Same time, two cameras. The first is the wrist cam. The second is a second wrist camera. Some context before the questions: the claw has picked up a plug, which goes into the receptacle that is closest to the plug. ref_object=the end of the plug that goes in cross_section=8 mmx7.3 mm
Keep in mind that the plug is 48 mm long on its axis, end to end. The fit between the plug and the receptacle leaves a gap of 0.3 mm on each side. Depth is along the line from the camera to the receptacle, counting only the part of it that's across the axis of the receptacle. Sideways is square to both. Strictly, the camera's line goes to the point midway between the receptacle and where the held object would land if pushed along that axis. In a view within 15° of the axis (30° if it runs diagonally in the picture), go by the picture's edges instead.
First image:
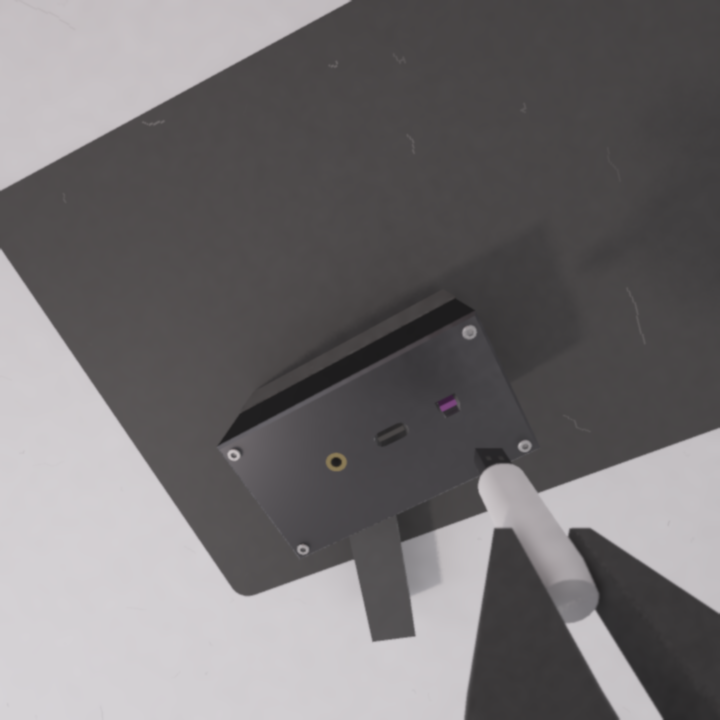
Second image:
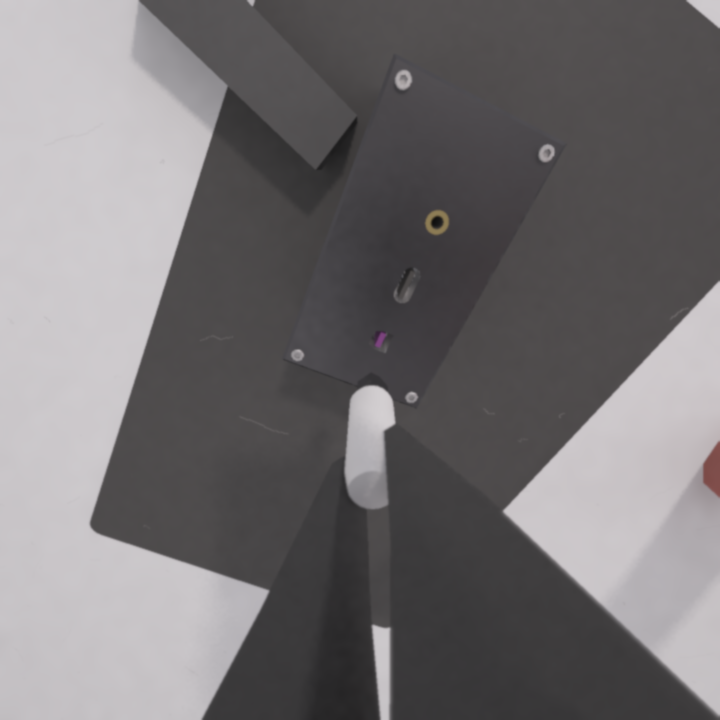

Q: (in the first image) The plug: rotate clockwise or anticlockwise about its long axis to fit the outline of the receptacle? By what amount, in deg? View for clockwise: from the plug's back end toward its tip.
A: anticlockwise, 29 degrees
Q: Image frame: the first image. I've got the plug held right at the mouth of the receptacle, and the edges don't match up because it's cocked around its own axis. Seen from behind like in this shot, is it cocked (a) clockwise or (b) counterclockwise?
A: a
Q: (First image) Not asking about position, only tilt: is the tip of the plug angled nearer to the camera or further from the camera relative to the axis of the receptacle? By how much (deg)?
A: nearer, 1 degree
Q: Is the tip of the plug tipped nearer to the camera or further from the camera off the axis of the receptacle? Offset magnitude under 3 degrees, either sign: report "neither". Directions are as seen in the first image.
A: neither
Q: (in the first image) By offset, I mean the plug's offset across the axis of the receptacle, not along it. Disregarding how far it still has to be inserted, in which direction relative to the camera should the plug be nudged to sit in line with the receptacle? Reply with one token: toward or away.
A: toward
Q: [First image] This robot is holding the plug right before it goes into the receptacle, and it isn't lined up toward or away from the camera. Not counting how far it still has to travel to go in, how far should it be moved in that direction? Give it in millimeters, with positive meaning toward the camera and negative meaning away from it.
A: +3.8 mm
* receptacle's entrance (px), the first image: [448, 406]
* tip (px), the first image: [487, 458]
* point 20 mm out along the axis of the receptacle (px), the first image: [462, 430]
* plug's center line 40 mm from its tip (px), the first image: [548, 566]
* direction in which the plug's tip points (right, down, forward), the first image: [0.00, -0.31, 0.95]
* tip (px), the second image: [371, 384]
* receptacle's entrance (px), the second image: [380, 340]
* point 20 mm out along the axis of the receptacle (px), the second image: [382, 362]
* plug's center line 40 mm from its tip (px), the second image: [372, 465]
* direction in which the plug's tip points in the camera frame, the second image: [0.02, -0.42, 0.91]
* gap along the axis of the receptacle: 34.0 mm
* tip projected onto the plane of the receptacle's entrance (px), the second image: [369, 343]
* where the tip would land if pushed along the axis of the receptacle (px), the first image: [459, 411]
